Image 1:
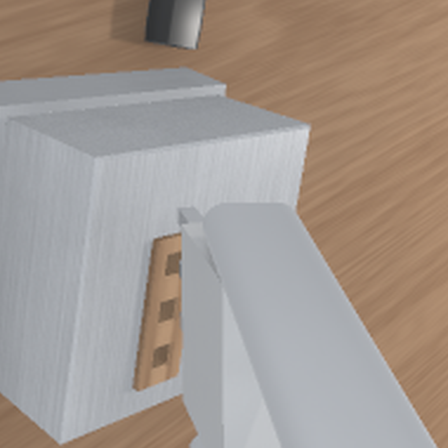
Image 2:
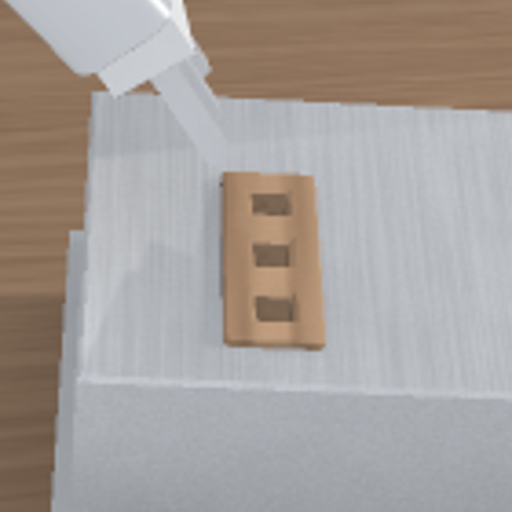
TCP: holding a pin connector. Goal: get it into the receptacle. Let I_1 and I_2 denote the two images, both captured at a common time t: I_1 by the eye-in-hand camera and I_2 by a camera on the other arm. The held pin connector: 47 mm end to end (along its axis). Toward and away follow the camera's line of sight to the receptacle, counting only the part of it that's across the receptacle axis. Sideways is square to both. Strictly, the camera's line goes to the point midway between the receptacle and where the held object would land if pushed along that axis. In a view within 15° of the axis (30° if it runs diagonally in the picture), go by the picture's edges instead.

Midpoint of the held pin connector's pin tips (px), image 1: (187, 267)
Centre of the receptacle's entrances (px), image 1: (169, 312)
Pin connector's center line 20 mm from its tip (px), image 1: (214, 311)
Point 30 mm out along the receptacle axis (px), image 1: (272, 374)
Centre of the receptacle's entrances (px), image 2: (271, 251)
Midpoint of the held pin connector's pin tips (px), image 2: (208, 112)
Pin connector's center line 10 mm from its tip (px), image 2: (176, 63)
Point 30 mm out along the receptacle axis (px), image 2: (289, 87)
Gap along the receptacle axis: 12 mm
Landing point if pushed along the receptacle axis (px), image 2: (204, 172)
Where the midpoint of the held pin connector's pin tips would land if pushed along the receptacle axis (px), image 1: (149, 247)
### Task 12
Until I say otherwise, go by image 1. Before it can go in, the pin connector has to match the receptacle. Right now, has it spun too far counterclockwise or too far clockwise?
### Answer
counterclockwise
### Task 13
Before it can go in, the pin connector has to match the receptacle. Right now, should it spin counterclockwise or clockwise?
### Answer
clockwise
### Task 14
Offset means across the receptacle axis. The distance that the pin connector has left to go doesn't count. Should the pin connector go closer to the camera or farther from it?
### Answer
Farther
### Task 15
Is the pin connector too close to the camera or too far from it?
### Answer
Too close
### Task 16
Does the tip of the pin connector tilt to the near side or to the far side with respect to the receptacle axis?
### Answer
Far side
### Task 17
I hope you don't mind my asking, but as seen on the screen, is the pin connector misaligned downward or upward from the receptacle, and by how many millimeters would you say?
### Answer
Upward, 11 mm
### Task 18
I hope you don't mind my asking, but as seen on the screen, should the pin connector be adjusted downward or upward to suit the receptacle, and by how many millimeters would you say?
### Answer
Downward, 11 mm
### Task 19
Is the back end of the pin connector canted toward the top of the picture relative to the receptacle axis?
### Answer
No
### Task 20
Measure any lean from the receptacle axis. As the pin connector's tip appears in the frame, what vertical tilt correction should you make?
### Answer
Tip tilted down
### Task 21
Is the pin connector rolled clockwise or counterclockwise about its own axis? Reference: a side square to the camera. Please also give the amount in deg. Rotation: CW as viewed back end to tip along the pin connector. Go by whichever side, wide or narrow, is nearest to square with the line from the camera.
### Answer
Clockwise, 29 deg
